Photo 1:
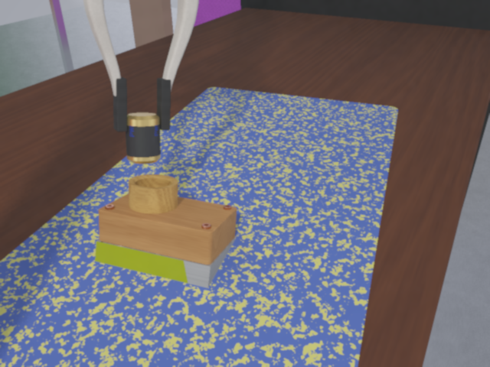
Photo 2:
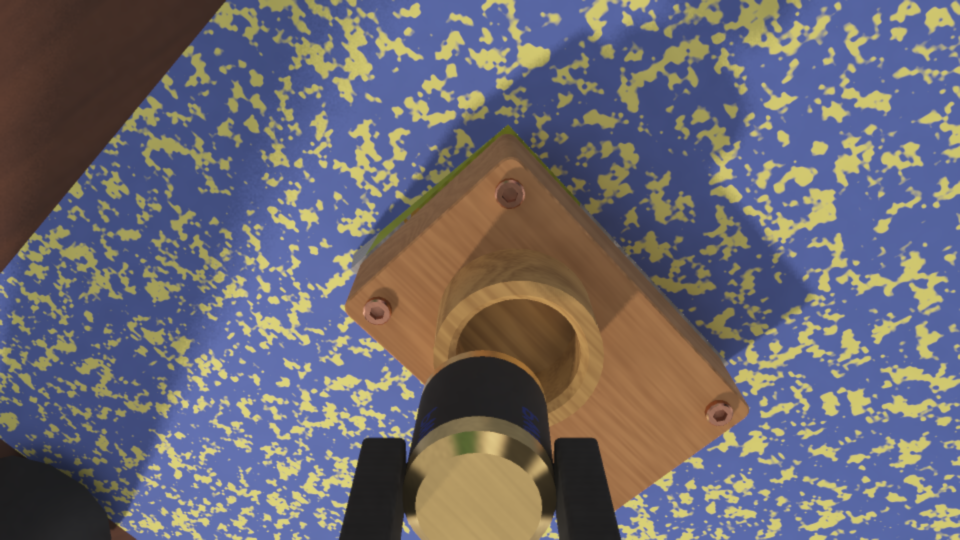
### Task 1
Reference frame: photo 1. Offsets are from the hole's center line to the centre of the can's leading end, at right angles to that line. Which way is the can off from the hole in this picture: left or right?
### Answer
left

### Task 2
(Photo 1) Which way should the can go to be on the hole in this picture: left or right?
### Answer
right

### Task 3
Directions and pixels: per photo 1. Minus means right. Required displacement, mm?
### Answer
-6.0 mm

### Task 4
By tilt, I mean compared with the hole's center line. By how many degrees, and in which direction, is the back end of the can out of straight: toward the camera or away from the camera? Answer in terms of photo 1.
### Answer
3°, away from the camera

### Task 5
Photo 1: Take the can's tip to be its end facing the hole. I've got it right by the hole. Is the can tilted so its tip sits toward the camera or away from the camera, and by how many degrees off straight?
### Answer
Tip toward the camera, 3°

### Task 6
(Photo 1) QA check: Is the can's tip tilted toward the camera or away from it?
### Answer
The tip is tilted 3° toward the camera.

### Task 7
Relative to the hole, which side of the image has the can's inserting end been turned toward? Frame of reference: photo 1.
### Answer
Right

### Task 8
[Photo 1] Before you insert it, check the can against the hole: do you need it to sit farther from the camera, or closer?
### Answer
Farther
